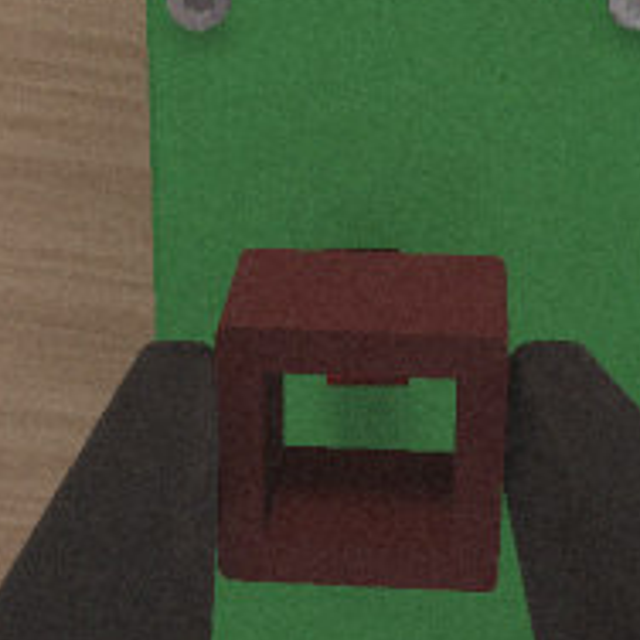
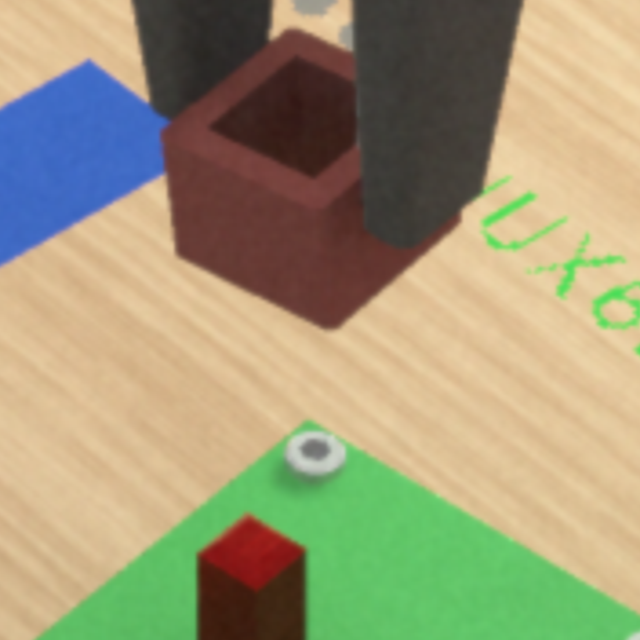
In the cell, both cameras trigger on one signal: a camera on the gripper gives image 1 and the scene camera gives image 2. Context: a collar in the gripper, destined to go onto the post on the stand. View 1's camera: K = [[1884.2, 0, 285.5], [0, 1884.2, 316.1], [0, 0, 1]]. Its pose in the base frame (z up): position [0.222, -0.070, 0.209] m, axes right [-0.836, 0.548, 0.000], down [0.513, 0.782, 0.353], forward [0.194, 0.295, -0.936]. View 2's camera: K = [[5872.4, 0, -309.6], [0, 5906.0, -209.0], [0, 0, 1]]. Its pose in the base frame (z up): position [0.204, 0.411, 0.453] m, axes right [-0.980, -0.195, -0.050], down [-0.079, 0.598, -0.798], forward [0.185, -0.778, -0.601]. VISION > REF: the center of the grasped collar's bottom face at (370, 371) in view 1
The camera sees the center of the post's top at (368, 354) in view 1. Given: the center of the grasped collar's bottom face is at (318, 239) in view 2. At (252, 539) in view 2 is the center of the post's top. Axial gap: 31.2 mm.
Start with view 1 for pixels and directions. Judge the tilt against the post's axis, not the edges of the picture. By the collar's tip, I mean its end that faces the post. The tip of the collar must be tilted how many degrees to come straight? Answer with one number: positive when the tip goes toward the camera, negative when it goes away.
-2°

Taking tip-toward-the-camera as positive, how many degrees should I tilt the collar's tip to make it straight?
-2 degrees

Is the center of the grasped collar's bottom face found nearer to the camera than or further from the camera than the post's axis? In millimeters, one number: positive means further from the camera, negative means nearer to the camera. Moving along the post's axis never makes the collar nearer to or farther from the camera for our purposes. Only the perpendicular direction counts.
-11.2

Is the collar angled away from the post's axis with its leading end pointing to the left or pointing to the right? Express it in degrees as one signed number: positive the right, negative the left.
6

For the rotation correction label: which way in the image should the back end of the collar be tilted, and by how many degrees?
Right, 6°

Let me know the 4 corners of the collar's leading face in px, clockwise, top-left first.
(239, 246), (506, 254), (495, 491), (242, 480)

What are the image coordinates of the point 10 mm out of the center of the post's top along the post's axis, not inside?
(373, 395)

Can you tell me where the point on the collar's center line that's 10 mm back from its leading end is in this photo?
(363, 429)

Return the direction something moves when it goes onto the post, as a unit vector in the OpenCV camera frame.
[0.00, -0.35, 0.94]

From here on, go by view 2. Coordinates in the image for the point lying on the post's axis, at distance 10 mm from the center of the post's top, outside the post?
(253, 465)

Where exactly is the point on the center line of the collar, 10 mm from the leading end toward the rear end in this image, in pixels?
(309, 159)

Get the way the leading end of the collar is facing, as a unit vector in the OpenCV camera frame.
[0.15, 0.81, 0.57]

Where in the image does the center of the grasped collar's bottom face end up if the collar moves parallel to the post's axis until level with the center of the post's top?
(313, 474)

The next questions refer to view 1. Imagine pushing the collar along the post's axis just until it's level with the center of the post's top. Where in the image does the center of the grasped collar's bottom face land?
(356, 244)

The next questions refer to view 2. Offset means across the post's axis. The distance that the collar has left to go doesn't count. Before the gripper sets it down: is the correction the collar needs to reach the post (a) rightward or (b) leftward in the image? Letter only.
b

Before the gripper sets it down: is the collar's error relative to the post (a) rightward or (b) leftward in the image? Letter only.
a
